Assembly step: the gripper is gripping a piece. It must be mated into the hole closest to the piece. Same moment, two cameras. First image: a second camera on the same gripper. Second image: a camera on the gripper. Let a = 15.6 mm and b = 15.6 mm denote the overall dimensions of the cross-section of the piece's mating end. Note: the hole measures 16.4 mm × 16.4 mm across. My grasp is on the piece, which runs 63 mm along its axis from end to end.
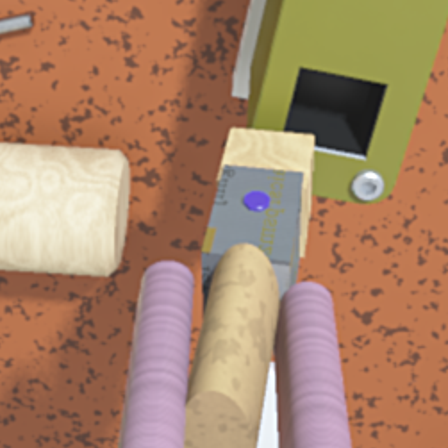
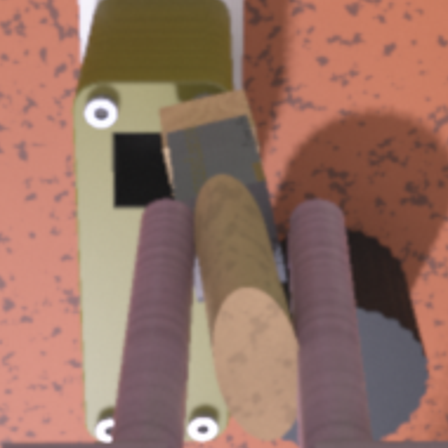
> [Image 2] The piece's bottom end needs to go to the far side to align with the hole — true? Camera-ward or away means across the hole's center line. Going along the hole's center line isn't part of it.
yes

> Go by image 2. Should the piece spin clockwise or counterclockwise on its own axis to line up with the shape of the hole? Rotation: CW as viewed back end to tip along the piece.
clockwise

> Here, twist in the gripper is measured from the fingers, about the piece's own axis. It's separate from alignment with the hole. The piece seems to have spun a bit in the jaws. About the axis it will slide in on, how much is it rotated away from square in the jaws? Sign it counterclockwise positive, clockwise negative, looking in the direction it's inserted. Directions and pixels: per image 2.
10.6°

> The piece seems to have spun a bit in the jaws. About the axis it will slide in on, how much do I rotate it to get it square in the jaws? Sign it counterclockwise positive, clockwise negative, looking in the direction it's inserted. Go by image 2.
-10.6°

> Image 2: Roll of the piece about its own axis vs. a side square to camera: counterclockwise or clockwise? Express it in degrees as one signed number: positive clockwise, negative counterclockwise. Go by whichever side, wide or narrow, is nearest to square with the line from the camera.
0.2

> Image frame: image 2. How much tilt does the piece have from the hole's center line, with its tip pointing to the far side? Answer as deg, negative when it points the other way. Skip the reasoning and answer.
5.8

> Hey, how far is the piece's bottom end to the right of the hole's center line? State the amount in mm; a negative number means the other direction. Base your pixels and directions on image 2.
9
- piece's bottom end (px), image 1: [272, 163]
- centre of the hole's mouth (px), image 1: [333, 113]
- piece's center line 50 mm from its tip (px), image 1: [230, 375]
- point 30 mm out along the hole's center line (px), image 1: [342, 209]
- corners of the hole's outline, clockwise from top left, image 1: [300, 68], [386, 85], [364, 157], [281, 141]
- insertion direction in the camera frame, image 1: [0.03, -0.39, 0.92]
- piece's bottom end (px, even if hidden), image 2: [208, 134]
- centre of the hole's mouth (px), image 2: [157, 170]
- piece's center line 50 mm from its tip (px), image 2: [245, 304]
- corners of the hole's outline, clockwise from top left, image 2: [113, 133], [201, 133], [201, 207], [115, 207]
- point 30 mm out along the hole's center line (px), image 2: [150, 279]
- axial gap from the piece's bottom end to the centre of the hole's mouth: 4 mm
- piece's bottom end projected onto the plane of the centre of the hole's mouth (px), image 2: [208, 122]
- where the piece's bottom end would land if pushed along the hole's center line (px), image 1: [272, 150]

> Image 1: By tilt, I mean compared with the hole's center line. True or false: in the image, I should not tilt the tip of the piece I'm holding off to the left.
False

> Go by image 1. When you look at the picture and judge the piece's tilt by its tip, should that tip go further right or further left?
The tip should go further left.
